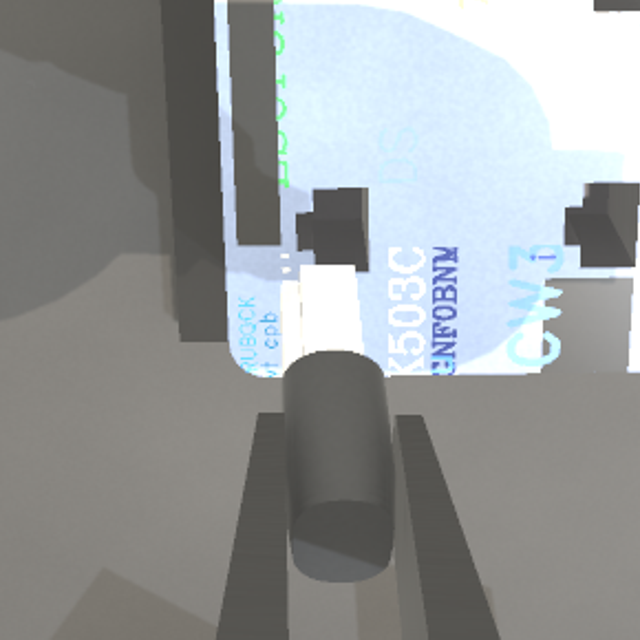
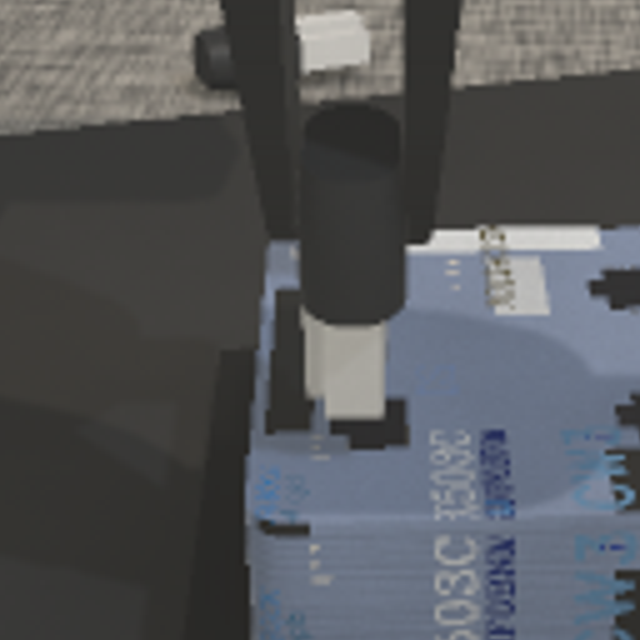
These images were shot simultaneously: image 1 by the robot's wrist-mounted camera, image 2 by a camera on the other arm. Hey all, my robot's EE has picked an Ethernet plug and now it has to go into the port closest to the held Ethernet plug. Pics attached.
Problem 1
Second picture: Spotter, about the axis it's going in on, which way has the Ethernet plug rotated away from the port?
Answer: Clockwise

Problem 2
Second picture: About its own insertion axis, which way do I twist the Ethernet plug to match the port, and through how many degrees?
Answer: Counterclockwise, through 2 degrees.

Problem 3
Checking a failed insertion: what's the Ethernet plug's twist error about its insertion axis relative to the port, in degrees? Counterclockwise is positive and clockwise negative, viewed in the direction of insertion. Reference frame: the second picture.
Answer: -2°

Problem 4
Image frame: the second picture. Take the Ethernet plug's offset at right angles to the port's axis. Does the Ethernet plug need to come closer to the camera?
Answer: No.

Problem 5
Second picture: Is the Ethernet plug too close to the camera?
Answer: Yes.

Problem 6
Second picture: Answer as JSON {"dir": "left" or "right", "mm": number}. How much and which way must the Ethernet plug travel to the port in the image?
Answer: {"dir": "right", "mm": 2.5}

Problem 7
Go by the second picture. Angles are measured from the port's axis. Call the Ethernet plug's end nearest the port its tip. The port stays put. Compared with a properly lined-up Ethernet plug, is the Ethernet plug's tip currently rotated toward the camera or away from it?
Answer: The tip is rotated 15° away from the camera.
